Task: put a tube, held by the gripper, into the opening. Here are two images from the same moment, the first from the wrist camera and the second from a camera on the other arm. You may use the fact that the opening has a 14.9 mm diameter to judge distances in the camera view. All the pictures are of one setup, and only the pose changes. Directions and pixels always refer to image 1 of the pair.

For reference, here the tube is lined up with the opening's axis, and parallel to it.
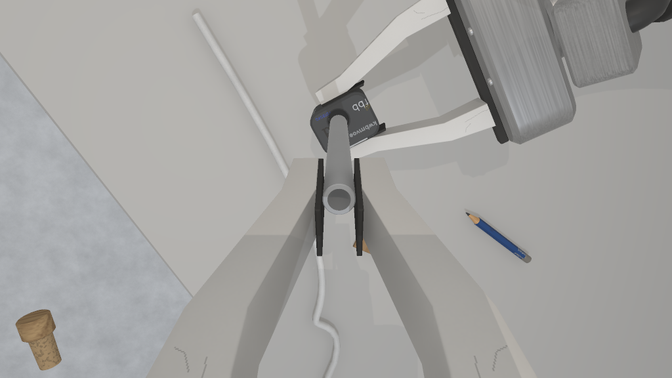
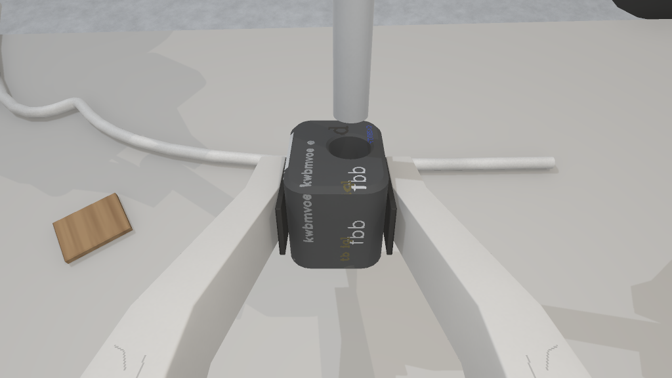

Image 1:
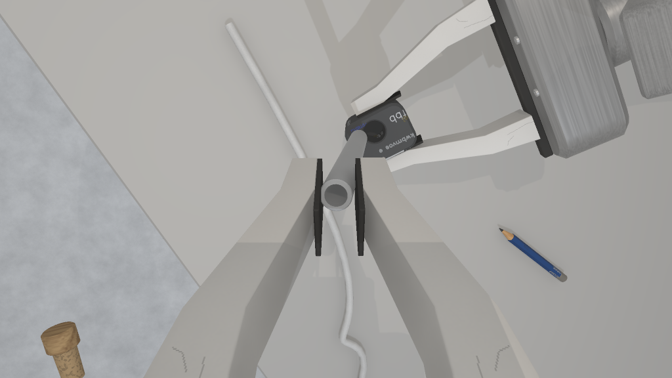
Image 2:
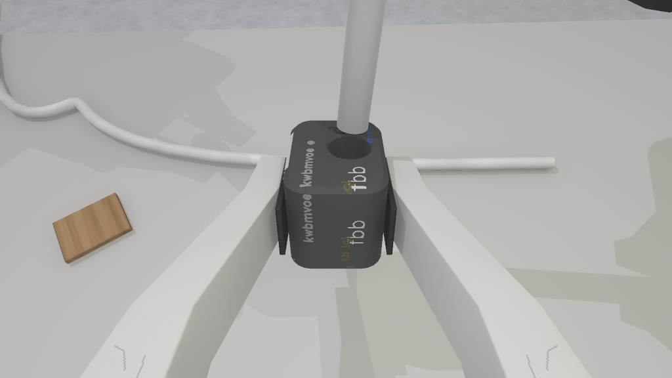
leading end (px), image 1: x=358, y=138
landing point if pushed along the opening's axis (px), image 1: x=358, y=138
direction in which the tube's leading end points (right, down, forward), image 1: [0.11, -0.26, 0.96]

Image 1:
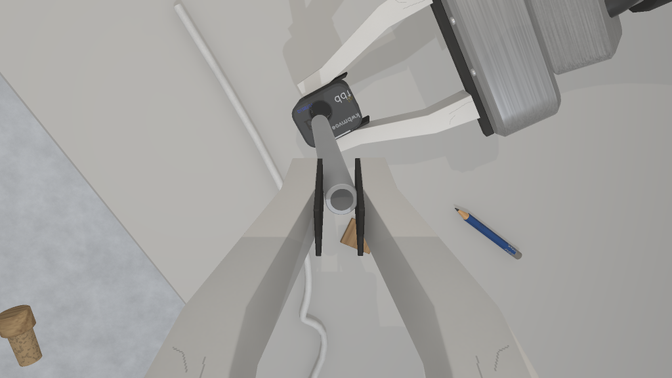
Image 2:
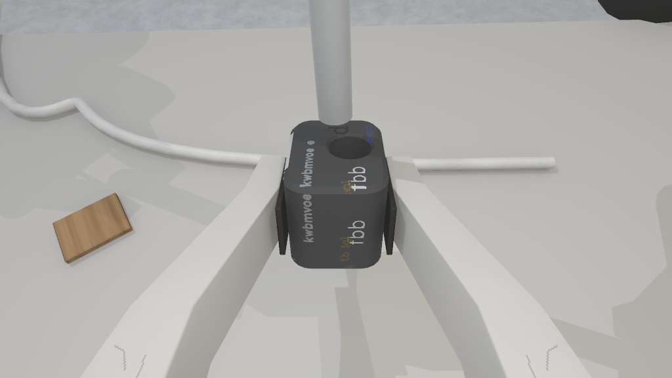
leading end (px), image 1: x=319, y=123
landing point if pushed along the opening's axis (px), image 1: x=320, y=120
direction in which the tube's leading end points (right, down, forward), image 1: [-0.09, -0.34, 0.94]

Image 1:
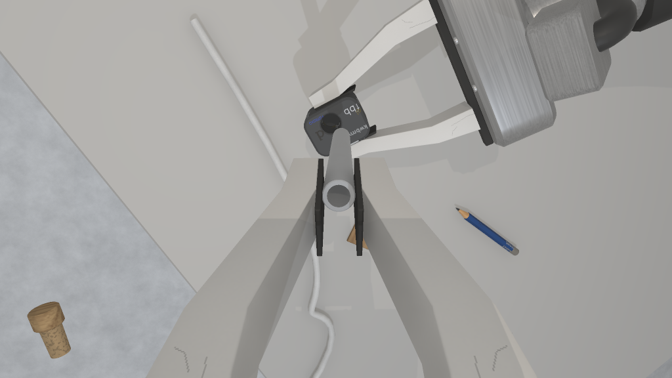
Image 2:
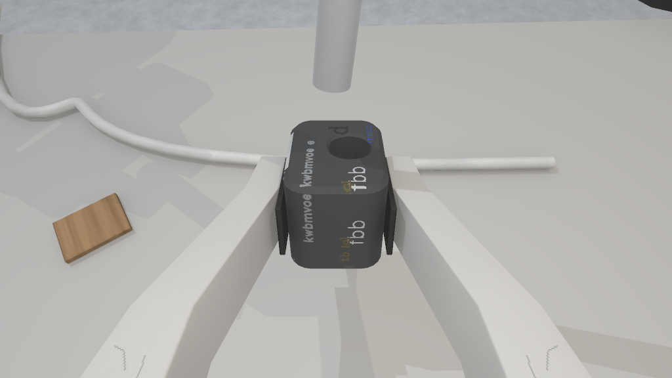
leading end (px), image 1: x=341, y=136
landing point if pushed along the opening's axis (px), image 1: x=341, y=127
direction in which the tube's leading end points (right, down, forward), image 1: [0.02, -0.27, 0.96]

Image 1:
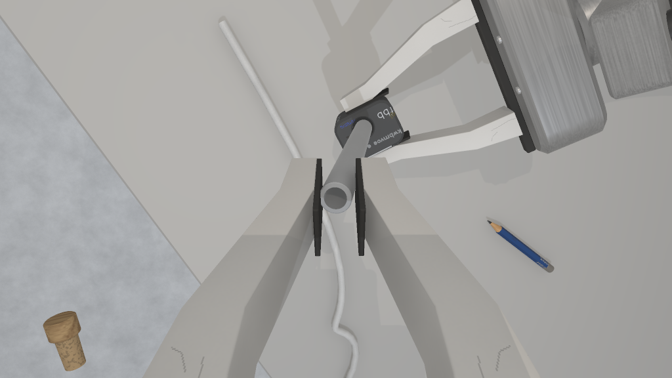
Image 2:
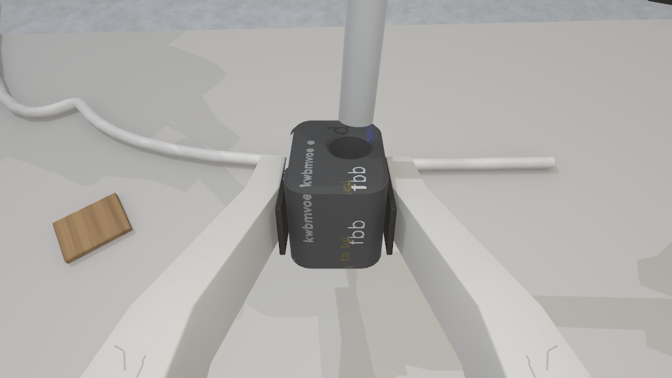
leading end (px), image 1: x=363, y=128
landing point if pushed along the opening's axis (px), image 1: x=363, y=125
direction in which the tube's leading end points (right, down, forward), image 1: [0.13, -0.31, 0.94]
